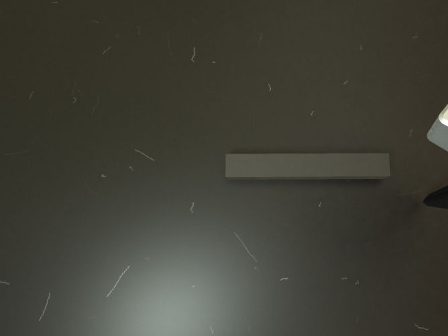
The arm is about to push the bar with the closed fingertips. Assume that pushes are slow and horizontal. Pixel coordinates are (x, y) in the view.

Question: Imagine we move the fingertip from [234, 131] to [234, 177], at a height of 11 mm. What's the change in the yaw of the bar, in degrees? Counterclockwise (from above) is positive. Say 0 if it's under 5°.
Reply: 15
